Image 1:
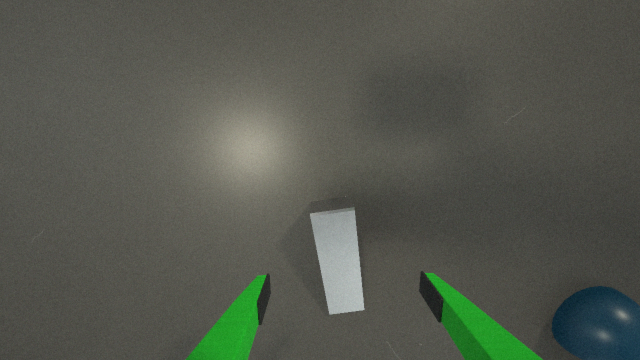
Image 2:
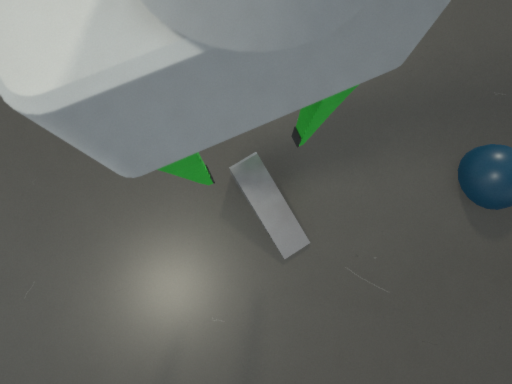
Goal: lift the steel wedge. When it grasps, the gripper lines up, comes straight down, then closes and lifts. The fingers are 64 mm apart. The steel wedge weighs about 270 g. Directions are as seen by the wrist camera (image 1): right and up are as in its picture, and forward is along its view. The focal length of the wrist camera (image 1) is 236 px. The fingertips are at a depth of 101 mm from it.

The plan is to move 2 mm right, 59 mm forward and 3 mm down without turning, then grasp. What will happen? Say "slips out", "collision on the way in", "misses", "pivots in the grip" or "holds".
holds

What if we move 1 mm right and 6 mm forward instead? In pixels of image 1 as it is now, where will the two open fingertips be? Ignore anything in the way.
[275, 277] and [417, 275]

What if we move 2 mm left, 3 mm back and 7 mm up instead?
[263, 268] and [417, 266]

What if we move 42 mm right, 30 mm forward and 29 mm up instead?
[357, 206] and [472, 205]

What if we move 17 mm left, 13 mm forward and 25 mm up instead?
[241, 220] and [373, 218]

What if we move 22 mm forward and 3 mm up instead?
[279, 258] and [401, 257]
